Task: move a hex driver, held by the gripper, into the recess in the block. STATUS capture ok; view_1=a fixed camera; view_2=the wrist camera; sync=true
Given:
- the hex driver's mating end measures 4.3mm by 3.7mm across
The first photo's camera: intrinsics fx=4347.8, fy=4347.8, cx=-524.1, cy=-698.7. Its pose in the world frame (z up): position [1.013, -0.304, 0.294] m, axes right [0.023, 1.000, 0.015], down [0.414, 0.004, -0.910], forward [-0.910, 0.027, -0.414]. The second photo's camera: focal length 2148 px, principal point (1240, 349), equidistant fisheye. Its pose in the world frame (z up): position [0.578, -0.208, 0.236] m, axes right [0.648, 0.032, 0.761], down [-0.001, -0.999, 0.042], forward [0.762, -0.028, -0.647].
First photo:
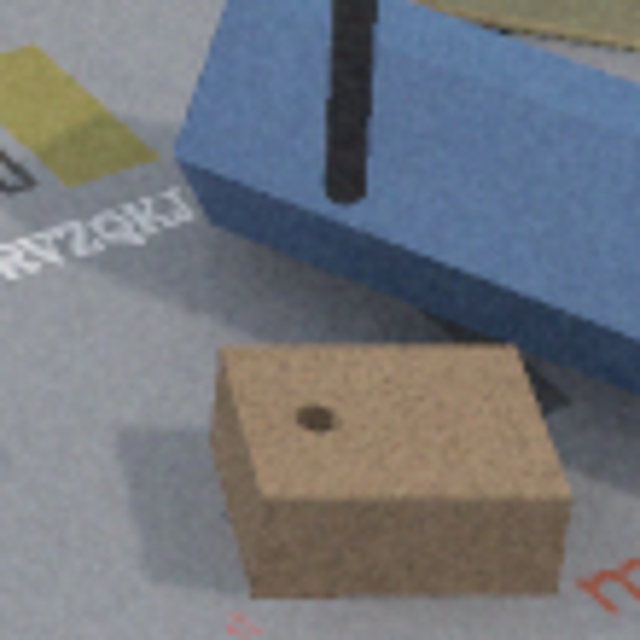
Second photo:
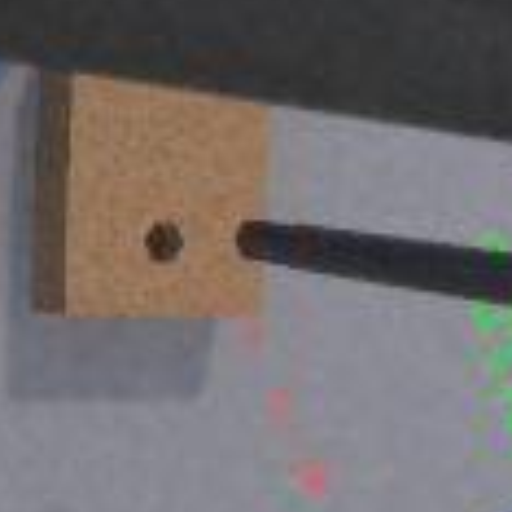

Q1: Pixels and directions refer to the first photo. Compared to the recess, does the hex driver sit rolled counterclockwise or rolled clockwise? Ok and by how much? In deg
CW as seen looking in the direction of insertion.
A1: Unclear from this view: somewhere between 8° clockwise and 21° counterclockwise. A closer look or another angle would help.
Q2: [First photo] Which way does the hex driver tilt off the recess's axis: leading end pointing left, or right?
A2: right
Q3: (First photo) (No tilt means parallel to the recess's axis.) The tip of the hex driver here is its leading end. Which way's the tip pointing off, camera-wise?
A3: Away from the camera.
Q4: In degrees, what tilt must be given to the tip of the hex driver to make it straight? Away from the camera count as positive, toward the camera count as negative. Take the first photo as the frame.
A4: -4°
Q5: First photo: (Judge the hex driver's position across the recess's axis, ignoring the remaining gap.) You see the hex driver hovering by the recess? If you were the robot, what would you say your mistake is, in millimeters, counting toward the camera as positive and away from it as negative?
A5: -0.9 mm
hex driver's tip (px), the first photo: (344, 194)
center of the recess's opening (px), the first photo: (316, 418)
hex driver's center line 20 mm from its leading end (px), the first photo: (353, 29)
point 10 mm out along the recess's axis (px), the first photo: (326, 337)
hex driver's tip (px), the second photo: (251, 239)
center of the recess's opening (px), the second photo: (164, 242)
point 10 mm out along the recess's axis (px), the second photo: (197, 242)
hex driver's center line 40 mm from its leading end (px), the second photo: (460, 271)
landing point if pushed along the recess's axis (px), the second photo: (157, 239)
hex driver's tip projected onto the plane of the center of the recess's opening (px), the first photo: (318, 413)
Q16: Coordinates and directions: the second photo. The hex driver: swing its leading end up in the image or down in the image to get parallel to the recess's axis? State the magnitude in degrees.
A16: down, 4°
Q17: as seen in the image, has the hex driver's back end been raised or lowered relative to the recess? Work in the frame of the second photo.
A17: it's been lowered.
